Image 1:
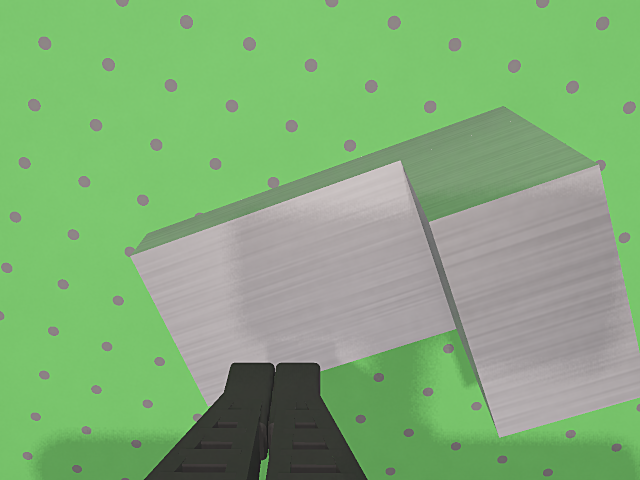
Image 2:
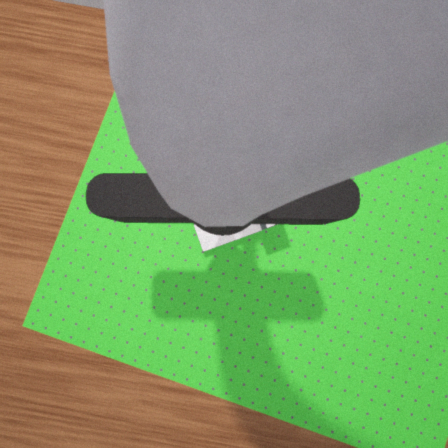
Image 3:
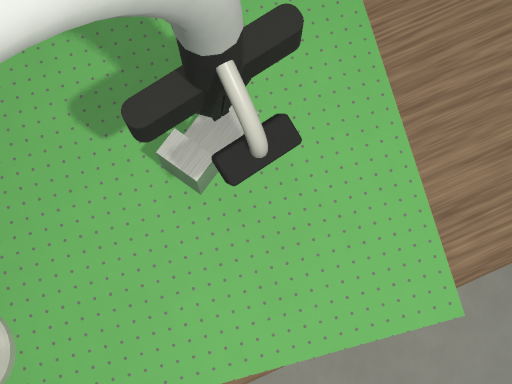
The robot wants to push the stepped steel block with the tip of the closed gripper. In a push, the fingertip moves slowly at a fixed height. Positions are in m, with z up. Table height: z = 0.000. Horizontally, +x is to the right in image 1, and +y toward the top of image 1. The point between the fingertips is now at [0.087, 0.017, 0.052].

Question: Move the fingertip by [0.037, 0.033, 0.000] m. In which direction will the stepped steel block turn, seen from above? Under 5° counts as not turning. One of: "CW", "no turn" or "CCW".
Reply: CW

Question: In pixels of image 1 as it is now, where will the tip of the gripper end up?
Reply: [489, 213]

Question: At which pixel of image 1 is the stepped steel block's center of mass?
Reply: [412, 263]

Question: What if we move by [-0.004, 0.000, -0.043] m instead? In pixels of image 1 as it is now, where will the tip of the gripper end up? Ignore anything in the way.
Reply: [271, 282]

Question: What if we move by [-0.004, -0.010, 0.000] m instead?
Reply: [256, 421]

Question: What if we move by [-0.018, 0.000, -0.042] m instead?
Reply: [217, 282]

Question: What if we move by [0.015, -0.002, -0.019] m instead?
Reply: [350, 336]

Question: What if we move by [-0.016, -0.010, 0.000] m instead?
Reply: [196, 423]

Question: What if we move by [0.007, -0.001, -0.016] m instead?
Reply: [315, 339]
